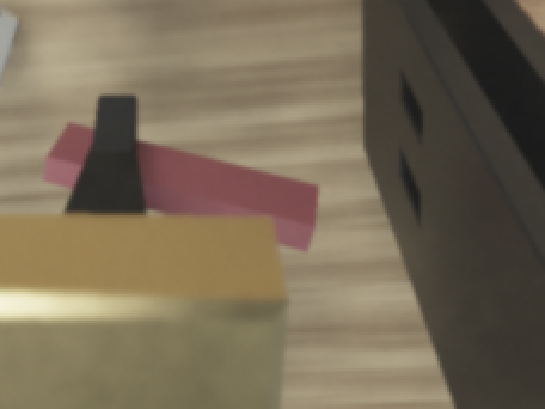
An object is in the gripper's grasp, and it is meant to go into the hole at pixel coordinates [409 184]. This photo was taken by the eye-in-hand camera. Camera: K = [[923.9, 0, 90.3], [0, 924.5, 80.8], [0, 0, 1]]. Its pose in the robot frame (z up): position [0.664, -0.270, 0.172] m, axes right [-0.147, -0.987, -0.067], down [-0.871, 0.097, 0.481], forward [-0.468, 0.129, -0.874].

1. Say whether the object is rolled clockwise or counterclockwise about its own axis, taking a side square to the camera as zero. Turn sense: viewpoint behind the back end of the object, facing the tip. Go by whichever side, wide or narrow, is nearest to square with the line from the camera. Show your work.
Across its tip, its midline runs from [310, 230] to [317, 205]
Square to the camera, that would run from [310, 232] to [317, 203]
So it's rolled about 32° clockwise
Answer: clockwise

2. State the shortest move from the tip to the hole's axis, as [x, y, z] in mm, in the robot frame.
[6.8, 0.0, 1.9]

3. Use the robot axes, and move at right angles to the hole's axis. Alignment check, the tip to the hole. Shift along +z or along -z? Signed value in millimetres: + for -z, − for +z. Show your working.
Move toward the bottom of the picture ≈ -4.3 mm, along [-0.80, 0.00, 0.60]
Move to the far side ≈ -5.6 mm, along [-0.60, 0.00, -0.80]
z: -4.3 × 0.6 + -5.6 × -0.8 = 1.9 mm
Answer: -1.9

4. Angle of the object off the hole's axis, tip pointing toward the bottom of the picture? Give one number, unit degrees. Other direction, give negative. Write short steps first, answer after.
Tip at [313, 218]
30 mm back along its center line: [146, 174]
If it were straight, that would be at [142, 231]
The difference has a component of 56.2 px toward the top of the picture
At about 5.65 px/mm, that's 56.2 / 5.65 = 9.9 mm
Its back end leans asin(9.9 / 30) = 19° that way, so its tip points toward the bottom of the picture
Answer: +19

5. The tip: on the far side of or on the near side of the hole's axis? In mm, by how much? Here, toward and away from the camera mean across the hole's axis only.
far side, 5.6 mm

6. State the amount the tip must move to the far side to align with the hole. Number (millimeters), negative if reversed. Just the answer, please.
-5.6

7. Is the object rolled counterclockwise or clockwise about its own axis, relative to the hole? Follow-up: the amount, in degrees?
counterclockwise, 4°

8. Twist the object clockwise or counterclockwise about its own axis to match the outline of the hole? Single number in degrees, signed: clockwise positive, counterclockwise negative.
+4

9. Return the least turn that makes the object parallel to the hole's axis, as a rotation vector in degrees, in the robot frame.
[12, 0, 15]

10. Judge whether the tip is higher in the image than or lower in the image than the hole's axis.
lower

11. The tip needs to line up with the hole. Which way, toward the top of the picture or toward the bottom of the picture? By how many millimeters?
up, 4.3 mm
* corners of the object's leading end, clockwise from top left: [319, 185], [315, 226], [307, 252], [312, 209]
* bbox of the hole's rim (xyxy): [399, 147, 420, 224]
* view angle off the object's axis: 86°
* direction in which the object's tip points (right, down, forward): [0.95, 0.23, -0.19]
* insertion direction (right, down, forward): [0.99, -0.10, -0.13]
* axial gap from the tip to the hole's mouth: 15.6 mm
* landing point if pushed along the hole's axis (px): [406, 210]
